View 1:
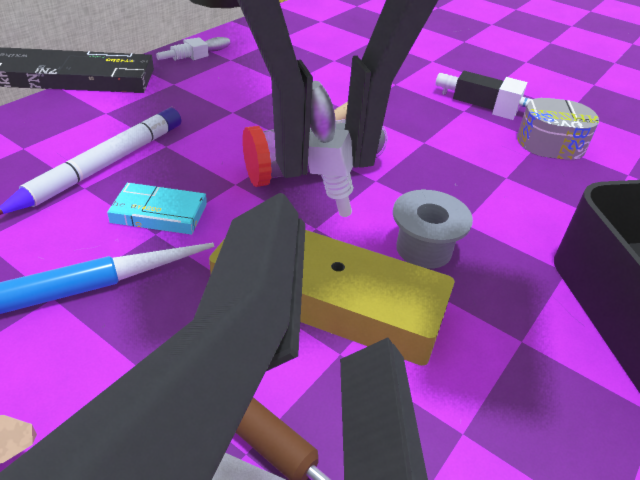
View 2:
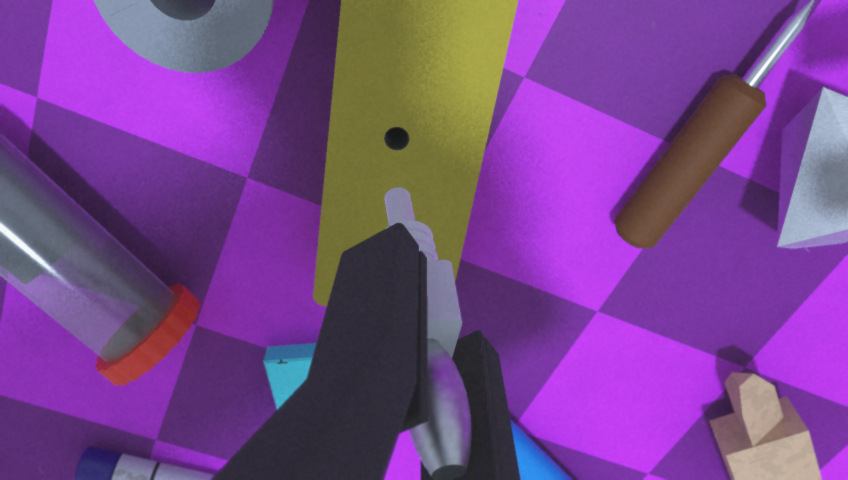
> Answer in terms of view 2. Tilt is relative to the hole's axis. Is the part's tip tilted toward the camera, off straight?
Yes.
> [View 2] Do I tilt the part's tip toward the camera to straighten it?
No.
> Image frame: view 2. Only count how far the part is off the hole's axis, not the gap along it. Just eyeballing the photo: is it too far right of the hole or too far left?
It's too far right.
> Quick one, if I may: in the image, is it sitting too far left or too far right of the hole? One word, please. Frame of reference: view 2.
right
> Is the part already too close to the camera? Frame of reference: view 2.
Yes
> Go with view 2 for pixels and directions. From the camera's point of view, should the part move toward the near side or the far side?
Toward the far side.
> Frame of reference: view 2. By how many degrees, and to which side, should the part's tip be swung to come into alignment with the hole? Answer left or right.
10 degrees, right
